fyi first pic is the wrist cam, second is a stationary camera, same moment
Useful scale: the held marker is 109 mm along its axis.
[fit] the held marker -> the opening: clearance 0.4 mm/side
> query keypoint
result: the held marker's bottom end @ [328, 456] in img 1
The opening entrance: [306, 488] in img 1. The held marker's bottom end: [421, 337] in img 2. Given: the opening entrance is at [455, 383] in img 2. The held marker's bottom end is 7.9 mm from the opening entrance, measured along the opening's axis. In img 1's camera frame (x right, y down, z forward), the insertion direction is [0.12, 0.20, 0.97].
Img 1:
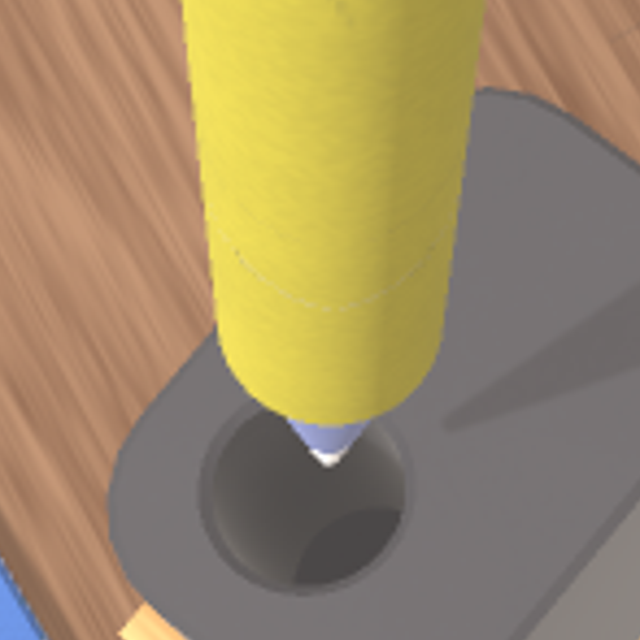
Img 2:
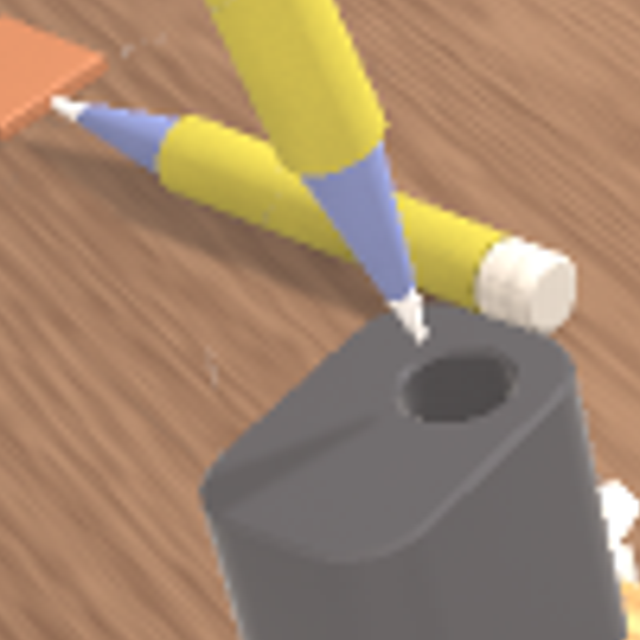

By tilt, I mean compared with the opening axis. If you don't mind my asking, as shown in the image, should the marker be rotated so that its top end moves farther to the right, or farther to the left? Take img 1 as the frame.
Its top end should move 8.6° farther to the left.
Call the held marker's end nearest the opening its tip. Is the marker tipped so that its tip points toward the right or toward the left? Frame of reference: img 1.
Its tip points toward the left.
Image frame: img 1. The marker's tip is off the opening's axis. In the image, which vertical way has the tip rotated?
Down
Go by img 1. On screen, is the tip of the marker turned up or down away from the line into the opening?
down
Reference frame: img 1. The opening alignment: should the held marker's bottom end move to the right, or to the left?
left
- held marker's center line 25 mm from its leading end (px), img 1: [330, 345]
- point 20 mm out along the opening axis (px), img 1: [257, 418]
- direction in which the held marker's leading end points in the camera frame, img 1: [-0.03, 0.23, 0.97]
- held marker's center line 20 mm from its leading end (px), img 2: [363, 209]
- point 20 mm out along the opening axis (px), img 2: [424, 250]
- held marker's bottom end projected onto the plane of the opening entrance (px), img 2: [433, 389]
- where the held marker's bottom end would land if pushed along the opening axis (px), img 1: [345, 482]
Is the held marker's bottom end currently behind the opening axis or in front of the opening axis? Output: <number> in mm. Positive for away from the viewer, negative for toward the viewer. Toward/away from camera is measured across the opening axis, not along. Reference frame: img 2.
-0.1
